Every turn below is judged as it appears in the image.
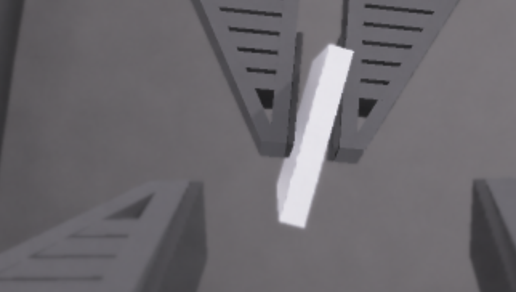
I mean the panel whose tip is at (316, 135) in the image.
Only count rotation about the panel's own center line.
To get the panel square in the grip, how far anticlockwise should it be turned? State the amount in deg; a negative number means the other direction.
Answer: 10.5
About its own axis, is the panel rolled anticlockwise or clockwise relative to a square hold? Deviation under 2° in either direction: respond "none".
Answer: clockwise
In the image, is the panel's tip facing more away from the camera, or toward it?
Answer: toward
